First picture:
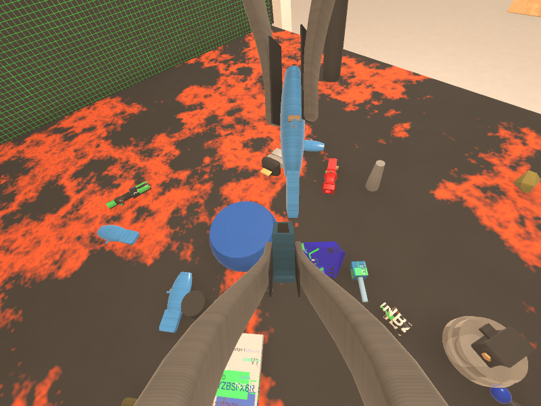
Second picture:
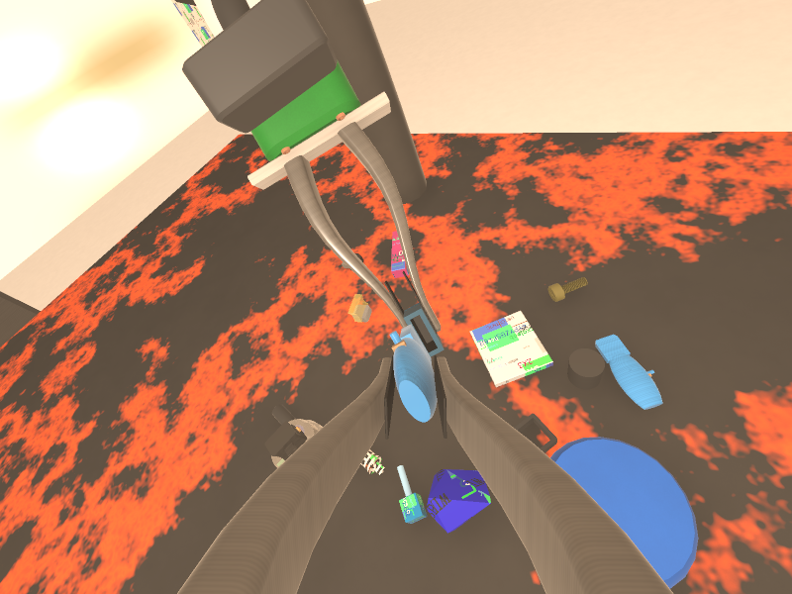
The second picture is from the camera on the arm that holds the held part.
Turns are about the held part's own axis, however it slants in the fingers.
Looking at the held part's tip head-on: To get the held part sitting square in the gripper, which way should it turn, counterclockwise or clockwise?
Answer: Counterclockwise
